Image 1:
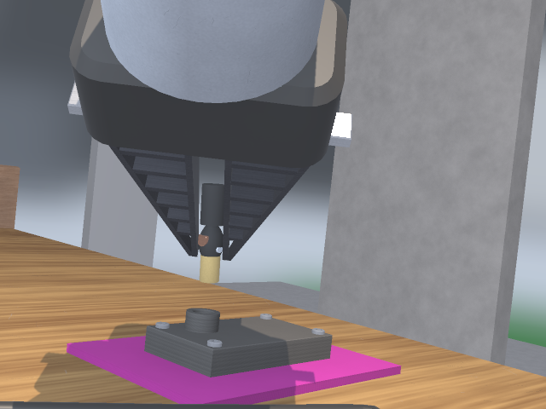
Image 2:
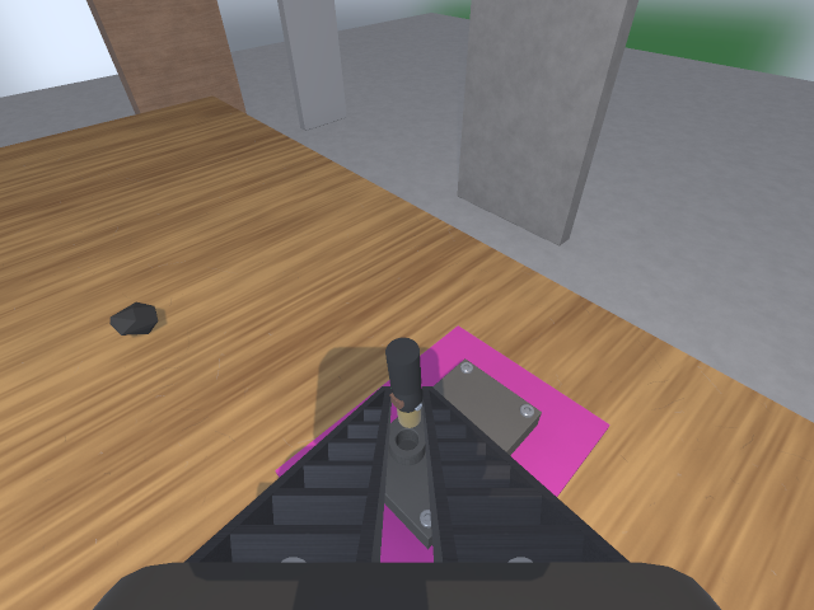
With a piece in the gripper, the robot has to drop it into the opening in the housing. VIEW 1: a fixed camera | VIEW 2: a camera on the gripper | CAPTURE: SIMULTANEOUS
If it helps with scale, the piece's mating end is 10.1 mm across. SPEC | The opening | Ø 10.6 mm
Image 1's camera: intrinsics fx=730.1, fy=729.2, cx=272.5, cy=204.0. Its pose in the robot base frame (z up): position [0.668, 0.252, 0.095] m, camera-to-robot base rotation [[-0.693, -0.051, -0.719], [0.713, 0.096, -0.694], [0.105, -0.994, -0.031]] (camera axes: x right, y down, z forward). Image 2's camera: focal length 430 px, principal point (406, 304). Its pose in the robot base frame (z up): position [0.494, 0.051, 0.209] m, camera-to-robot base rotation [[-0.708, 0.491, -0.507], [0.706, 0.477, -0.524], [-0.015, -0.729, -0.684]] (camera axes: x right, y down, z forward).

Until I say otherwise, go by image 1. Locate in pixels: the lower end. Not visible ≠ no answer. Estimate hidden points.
(209, 281)
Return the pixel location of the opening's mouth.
(203, 311)
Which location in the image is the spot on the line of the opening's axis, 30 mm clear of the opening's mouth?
(209, 252)
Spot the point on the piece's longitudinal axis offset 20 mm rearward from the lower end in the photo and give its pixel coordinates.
(211, 242)
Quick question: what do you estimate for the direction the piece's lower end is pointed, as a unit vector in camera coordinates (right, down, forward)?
[-0.06, 0.99, 0.10]
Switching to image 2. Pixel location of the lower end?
(409, 417)
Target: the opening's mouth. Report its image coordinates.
(407, 438)
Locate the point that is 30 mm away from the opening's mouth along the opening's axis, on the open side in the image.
(406, 401)
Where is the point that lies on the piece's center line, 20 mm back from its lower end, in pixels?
(407, 394)
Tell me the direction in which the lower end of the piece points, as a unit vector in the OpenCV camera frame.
[0.06, 0.68, 0.73]
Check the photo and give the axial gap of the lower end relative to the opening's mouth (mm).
15.3
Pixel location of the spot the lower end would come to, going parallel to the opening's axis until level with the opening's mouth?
(410, 436)
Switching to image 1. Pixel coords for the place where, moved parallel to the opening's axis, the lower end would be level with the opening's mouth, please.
(206, 311)
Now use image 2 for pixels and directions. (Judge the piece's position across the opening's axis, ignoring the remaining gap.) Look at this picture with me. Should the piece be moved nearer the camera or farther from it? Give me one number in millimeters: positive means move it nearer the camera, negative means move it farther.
+1.4 mm
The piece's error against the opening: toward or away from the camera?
Away
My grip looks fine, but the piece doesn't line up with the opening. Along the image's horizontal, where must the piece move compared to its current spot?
To the left of it.
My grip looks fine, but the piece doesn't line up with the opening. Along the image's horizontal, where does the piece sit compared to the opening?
To the right of it.
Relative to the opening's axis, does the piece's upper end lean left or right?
Left
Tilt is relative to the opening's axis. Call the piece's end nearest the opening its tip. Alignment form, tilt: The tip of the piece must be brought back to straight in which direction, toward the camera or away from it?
The tip must be brought back 3.9° toward the camera.
